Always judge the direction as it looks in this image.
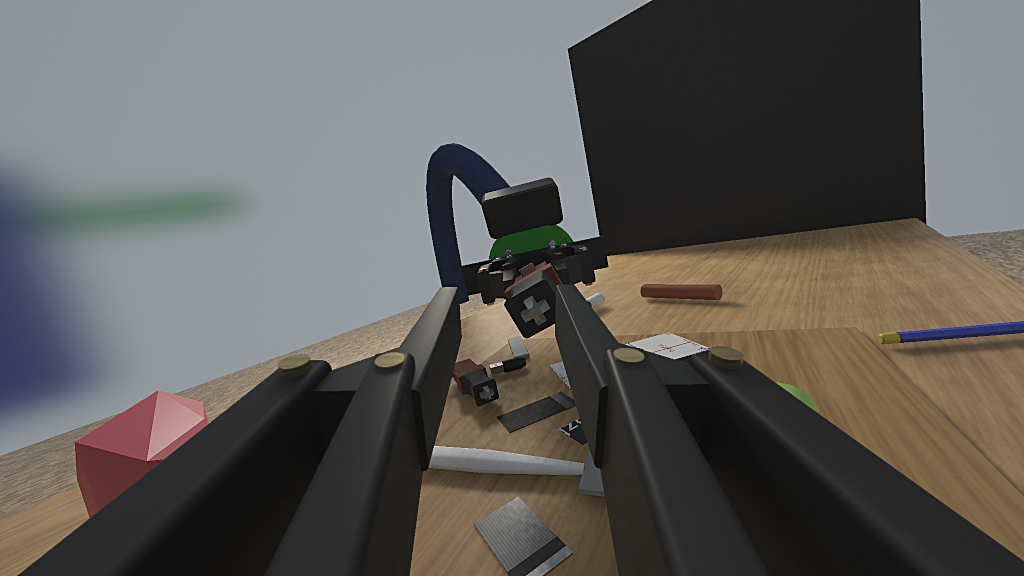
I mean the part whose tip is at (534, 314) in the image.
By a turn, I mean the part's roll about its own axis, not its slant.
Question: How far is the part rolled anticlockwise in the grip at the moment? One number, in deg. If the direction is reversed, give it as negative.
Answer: 19.1
